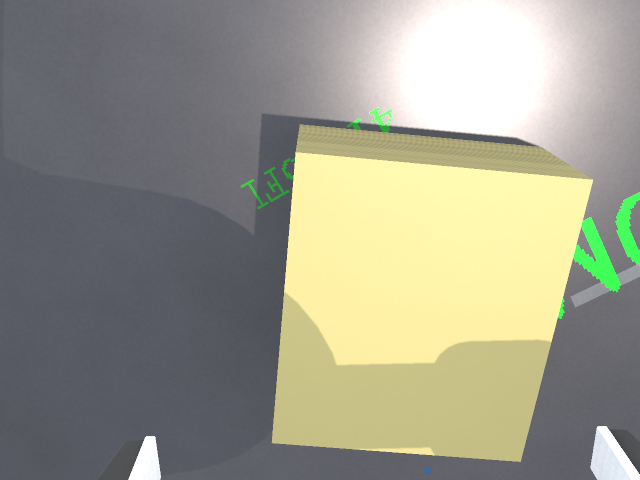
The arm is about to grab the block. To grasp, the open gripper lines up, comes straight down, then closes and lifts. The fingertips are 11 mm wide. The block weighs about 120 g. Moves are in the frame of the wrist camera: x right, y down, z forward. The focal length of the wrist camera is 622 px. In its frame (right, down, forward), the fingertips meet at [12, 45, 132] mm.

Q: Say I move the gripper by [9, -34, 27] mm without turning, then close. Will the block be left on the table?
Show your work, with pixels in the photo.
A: Open fingertips: [223, 286] and [582, 277]
Their height above the table: 7 mm
Way in: clear.
The fingers overlap it by 24 mm from their tips.
Width at the pads: 61 mm
Once gripped, the pads press on it about 5° from head-on.
Weight: about 120 g
Center of mass: [409, 292], 1 mm horizontally from the middle of where it's gripped
The pads can hold that.
Answer: No
